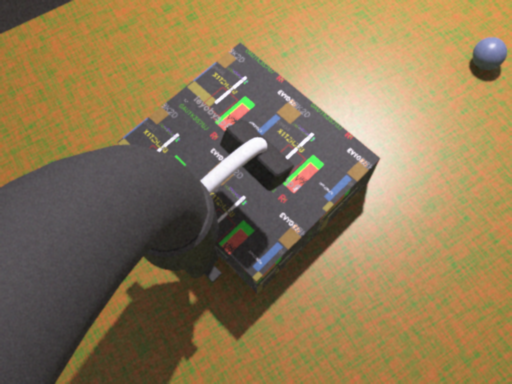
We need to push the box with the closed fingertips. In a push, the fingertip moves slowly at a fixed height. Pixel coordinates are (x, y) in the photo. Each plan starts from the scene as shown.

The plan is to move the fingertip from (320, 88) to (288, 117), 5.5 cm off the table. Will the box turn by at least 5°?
No

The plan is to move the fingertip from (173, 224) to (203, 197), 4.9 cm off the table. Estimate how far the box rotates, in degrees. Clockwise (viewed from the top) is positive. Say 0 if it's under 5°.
0

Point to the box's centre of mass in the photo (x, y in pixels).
(248, 163)
